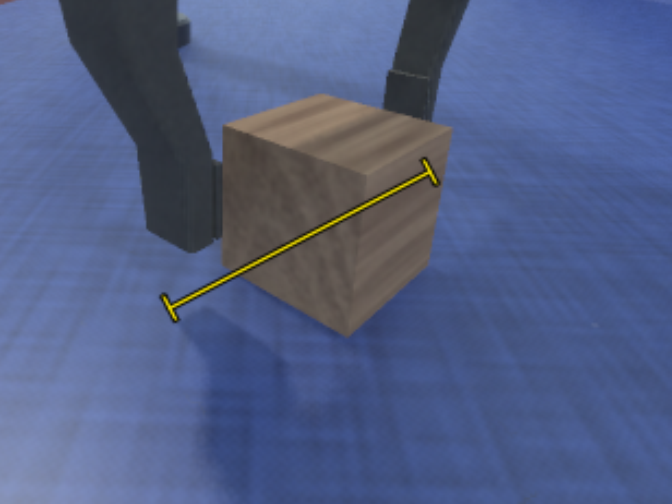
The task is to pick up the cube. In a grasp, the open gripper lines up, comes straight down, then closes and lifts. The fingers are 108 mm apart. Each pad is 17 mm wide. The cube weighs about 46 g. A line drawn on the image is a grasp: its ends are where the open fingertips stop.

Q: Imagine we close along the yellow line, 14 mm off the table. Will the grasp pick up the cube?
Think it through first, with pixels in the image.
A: Open fingertips: (169, 308) and (430, 171)
Way in: clear.
The fingers overlap it by 28 mm from their tips.
Width at the pads: 42 mm
Once gripped, the pads press on it head-on.
Weight: about 46 g
Center of mass: (332, 199), 1 mm horizontally from the middle of where it's gripped
The pads can hold that.
Answer: Yes
